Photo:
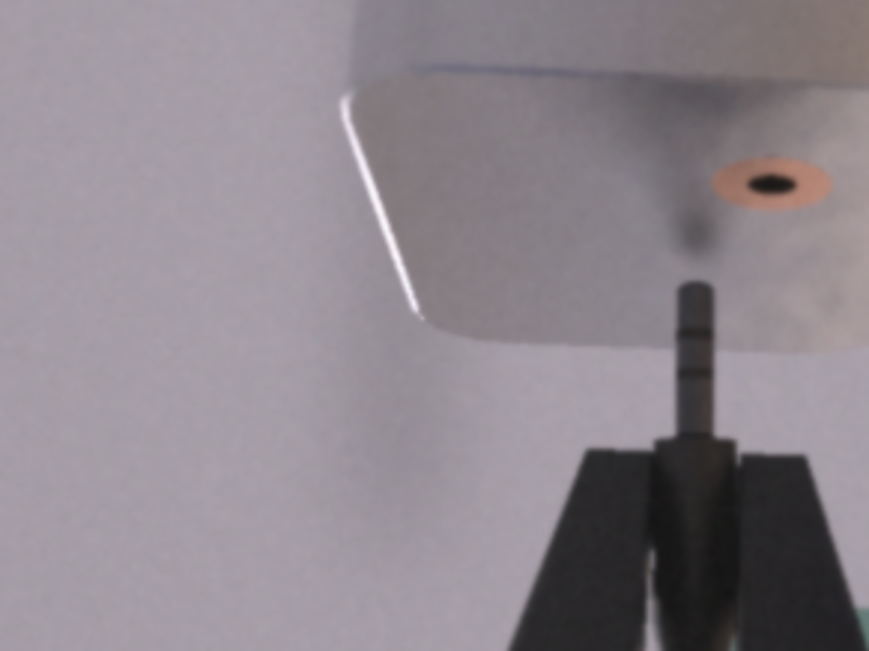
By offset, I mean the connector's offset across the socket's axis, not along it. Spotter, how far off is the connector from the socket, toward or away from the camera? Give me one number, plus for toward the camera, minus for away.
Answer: -17 mm
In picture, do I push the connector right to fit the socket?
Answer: Yes
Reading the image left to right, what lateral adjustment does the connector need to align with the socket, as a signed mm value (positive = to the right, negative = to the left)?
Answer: +6 mm
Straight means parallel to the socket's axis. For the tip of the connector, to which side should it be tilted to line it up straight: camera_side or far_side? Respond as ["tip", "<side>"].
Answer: ["tip", "far_side"]
